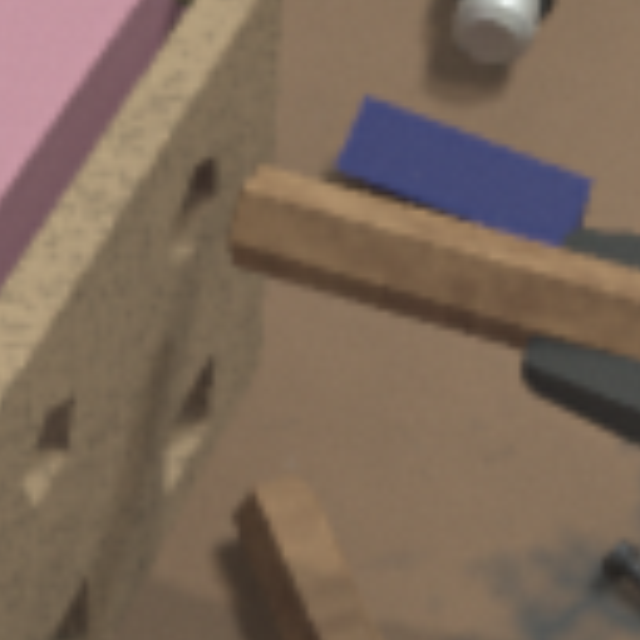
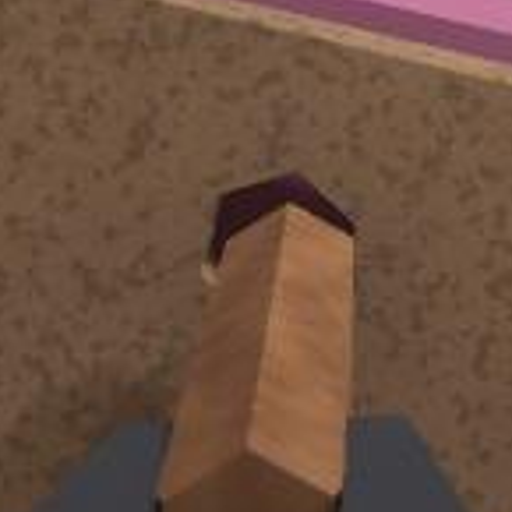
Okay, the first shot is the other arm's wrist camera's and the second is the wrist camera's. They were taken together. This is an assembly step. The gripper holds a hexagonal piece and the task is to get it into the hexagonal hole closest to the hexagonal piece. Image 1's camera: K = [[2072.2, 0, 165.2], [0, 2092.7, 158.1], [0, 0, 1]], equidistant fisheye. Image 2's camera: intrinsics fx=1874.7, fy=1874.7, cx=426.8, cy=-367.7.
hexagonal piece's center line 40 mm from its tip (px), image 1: (564, 306)
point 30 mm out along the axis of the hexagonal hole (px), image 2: (248, 379)
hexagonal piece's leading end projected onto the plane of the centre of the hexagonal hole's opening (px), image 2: (295, 252)
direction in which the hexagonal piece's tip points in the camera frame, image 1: [-0.92, -0.26, 0.30]
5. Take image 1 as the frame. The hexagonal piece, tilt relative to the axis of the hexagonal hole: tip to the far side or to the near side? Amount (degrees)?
far side, 1°
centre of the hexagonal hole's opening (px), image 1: (195, 208)
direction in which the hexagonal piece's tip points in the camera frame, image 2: [-0.03, 0.05, 1.00]
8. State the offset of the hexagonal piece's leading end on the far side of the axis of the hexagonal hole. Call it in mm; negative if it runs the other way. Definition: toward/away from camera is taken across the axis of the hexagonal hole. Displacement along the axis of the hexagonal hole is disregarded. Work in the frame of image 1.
+0.9
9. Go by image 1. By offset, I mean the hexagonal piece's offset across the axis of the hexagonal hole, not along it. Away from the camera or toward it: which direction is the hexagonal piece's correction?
Toward the camera.
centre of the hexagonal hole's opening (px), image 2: (279, 250)
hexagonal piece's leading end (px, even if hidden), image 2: (290, 274)
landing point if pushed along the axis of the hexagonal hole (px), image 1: (199, 200)
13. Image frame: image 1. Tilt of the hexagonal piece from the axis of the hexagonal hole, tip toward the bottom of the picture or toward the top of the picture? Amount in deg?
down, 2°
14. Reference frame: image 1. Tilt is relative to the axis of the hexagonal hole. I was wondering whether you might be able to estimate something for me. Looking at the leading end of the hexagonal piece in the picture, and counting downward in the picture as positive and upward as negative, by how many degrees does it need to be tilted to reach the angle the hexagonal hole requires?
-2°
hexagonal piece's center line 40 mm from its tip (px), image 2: (263, 456)
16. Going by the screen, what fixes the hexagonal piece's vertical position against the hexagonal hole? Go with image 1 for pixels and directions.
Bring it lower
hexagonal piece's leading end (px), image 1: (244, 214)
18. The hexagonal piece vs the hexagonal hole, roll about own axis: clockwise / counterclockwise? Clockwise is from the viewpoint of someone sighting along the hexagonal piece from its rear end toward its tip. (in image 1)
counterclockwise
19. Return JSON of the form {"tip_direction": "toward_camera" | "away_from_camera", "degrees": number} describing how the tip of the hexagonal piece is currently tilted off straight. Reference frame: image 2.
{"tip_direction": "away_from_camera", "degrees": 2}
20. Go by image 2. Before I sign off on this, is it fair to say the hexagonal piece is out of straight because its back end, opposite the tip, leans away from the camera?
No
